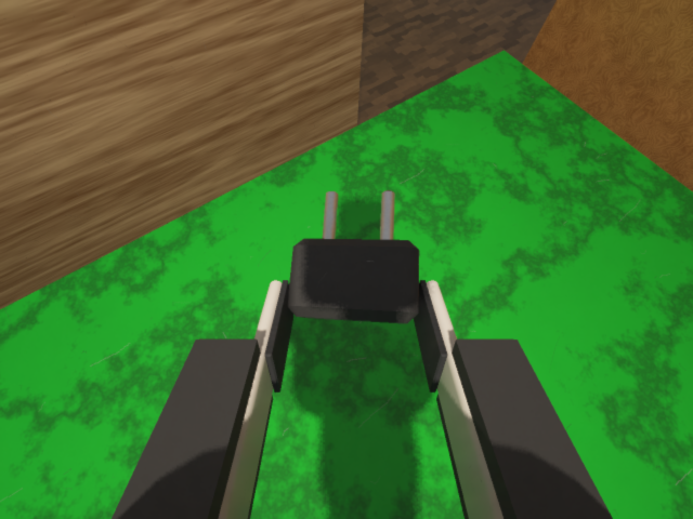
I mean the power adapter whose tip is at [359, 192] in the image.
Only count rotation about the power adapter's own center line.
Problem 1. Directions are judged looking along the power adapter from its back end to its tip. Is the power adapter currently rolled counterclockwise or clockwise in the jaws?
Counterclockwise

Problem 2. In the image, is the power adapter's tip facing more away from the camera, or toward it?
Away

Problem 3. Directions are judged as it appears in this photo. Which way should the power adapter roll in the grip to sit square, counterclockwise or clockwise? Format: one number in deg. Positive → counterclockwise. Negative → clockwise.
-9

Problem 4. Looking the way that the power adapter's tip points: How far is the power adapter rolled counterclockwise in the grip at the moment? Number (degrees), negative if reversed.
9

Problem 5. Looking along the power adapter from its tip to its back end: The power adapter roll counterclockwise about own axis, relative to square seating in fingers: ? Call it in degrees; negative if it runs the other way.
-9
